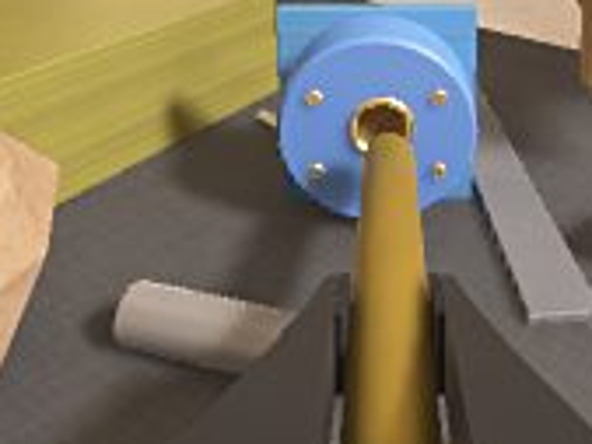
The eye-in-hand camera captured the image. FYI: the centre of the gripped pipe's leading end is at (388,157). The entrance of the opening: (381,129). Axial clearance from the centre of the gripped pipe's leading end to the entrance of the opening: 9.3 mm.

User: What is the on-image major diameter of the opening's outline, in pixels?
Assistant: 51 px
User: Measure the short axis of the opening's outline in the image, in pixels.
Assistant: 46 px
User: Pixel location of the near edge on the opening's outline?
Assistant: (381,106)
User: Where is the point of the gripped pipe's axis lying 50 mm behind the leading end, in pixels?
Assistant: (389,248)
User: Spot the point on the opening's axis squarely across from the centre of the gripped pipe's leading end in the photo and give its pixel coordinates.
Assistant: (381,145)
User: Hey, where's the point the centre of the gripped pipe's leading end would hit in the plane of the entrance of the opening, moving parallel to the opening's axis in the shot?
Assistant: (388,141)
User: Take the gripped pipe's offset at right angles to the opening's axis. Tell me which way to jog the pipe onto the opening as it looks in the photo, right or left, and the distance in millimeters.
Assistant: Left, 1.9 millimeters
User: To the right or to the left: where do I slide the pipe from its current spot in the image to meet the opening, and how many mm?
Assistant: To the left, 1.9 mm
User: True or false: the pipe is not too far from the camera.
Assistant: False
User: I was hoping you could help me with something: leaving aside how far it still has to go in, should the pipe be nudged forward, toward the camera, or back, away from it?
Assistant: forward
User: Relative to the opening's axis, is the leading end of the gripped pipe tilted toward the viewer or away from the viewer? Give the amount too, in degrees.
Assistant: away, 7°
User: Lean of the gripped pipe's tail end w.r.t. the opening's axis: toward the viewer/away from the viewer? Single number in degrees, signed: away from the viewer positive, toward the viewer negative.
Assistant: -7
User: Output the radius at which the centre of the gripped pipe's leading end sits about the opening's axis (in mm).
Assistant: 4.0 mm
